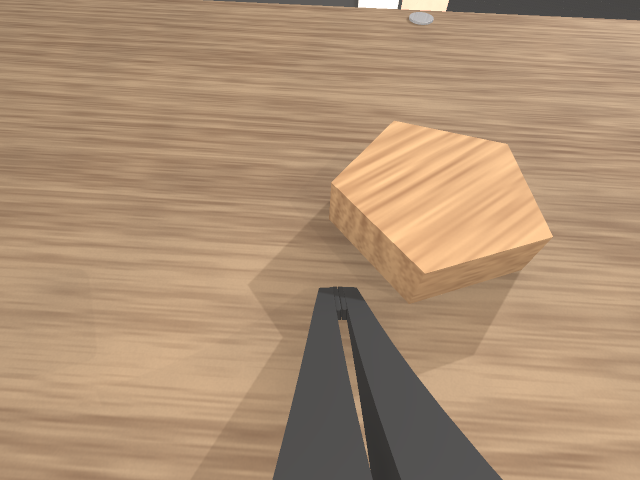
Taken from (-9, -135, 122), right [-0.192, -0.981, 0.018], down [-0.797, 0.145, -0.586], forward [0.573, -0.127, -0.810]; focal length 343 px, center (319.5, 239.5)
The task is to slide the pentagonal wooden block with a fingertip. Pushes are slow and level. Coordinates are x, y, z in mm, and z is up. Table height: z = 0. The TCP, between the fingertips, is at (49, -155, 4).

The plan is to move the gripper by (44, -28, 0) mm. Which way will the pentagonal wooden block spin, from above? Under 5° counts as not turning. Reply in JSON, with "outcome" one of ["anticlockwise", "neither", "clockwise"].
{"outcome": "clockwise"}
